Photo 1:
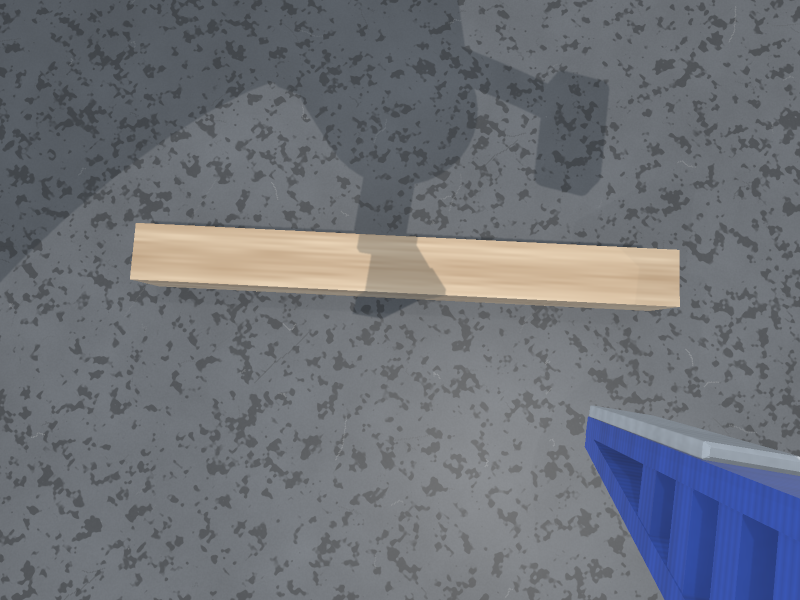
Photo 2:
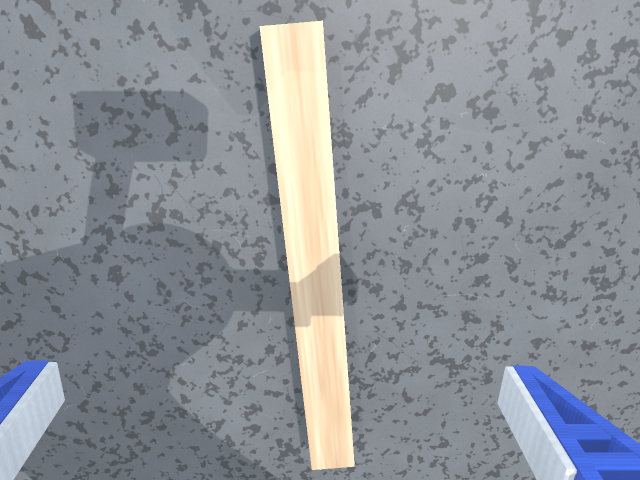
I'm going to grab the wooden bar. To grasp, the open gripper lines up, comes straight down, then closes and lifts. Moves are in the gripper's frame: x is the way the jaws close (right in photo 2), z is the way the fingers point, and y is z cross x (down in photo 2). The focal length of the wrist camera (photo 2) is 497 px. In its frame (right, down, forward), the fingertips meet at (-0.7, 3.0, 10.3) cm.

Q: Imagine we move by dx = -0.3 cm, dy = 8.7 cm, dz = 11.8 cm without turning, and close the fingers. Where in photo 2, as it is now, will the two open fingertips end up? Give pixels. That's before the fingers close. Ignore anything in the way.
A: (193, 368) and (377, 370)

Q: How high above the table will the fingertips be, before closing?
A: 1.4 cm

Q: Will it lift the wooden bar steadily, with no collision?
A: Yes
